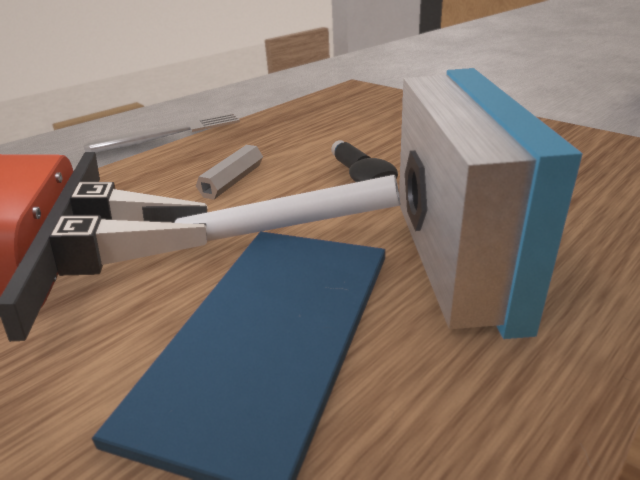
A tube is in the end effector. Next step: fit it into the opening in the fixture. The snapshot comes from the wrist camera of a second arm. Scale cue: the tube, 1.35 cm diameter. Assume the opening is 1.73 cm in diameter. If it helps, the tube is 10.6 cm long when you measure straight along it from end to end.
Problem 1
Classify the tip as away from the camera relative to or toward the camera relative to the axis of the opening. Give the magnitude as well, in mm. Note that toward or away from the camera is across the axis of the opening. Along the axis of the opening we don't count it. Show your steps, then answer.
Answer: Tip at [397, 190], opening at [412, 191]
Gap along the axis ≈ 6.2 mm
Pushed straight in, it lands at [411, 189]
Its miss has a component of 1.1 px away from the camera
Scale that way ≈ 0.49 px/mm
Offset = 1.1 / 0.49 = 2.2 mm
=> away, 2.2 mm
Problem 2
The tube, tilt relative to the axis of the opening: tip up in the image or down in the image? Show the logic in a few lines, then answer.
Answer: Tip at [397, 190]
50 mm back along its center line: [289, 211]
If it were straight, that would be at [282, 199]
The difference has a component of 12.9 px down in the image
At about 2.25 px/mm, that's 12.9 / 2.25 = 5.7 mm
Its tail end leans asin(5.7 / 50) = 7° that way, so its tip points up in the image
=> up
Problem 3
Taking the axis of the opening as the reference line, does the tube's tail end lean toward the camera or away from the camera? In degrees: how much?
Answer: away, 15°
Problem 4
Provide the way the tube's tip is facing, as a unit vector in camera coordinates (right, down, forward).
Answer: [0.95, -0.16, -0.25]
